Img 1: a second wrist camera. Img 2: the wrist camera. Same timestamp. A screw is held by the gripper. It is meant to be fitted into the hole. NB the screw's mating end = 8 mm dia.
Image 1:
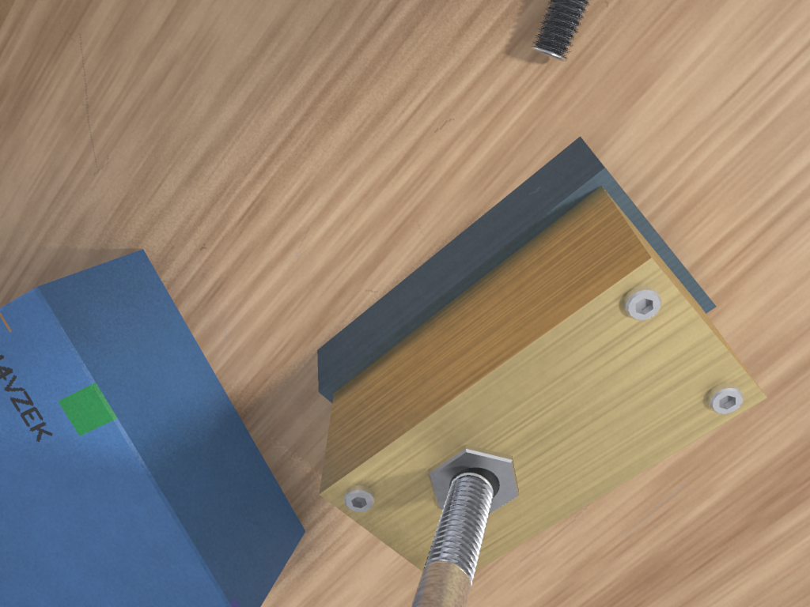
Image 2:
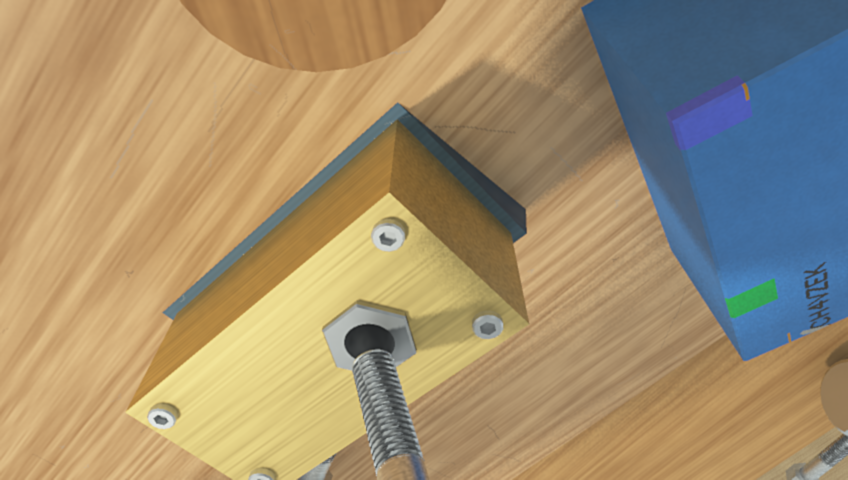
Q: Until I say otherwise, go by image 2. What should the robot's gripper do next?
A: Swing the screw's back end 15.9° to the left and 4.0° nearer to the camera, pivoting on its tip. Shift the screw 1.0 mm to the left and 2.1 mm nearer to the camera. Then guide it straight in.
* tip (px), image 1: [472, 489]
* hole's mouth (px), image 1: [474, 486]
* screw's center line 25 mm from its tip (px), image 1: [442, 593]
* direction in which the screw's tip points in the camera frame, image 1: [0.26, -0.39, 0.88]
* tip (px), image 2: [372, 363]
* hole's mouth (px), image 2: [369, 343]
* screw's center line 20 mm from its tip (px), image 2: [397, 456]
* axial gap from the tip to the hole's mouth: 3.0 mm
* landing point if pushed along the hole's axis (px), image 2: [373, 352]
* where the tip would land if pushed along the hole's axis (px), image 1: [471, 477]
